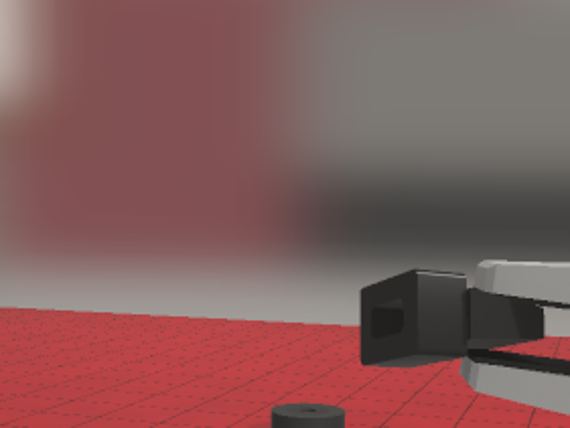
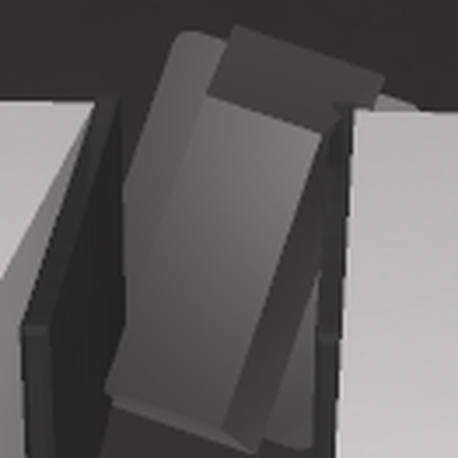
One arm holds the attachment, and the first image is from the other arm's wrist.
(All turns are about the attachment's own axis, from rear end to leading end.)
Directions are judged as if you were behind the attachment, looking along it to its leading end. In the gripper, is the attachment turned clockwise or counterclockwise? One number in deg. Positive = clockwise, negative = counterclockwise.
17
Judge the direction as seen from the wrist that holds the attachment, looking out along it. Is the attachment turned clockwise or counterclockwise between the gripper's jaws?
Clockwise
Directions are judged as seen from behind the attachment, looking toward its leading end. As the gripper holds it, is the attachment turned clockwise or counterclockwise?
Clockwise
